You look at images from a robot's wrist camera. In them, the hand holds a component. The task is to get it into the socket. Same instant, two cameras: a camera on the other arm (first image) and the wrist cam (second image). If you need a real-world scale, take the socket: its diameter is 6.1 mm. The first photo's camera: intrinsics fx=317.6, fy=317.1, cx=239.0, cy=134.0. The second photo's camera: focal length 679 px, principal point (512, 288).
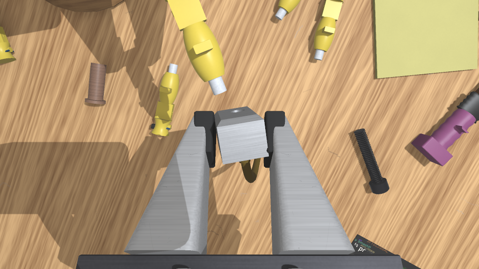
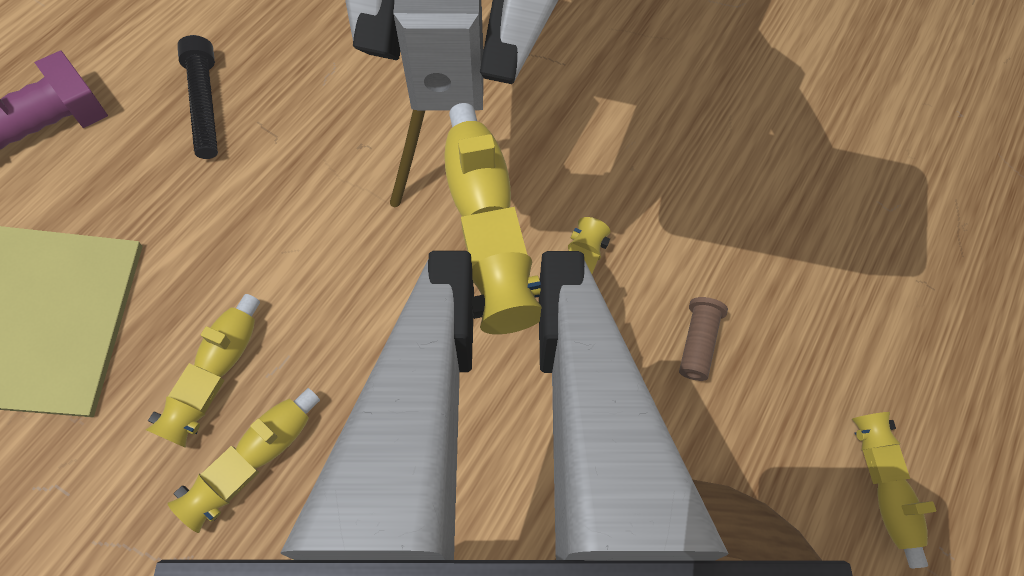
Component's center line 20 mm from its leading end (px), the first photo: (201, 44)
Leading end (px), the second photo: (461, 111)
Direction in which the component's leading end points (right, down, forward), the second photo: [-0.22, -0.89, 0.41]
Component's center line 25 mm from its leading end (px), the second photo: (485, 207)
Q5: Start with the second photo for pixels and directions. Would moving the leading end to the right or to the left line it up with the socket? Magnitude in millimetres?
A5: Left, 6 mm
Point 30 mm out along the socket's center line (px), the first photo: (226, 35)
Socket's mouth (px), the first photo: (237, 110)
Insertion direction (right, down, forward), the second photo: [0.00, -0.90, 0.43]
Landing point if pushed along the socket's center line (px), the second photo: (462, 81)
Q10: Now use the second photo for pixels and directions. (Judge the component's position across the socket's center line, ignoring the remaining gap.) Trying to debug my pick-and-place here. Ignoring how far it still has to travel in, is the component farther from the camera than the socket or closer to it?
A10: Closer
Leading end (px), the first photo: (220, 92)
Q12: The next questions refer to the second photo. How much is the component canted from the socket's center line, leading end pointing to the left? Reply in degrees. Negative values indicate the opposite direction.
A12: 12.9
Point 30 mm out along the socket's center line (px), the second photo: (430, 195)
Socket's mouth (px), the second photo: (437, 82)
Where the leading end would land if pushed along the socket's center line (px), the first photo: (223, 113)
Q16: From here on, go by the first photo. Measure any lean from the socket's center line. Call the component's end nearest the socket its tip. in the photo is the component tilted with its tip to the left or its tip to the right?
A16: right
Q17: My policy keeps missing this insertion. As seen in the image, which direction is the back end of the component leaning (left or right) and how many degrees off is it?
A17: Left, 12.9 degrees
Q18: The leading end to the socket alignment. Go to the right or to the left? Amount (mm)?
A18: Right, 6 mm
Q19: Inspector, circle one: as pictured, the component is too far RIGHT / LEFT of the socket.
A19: Left
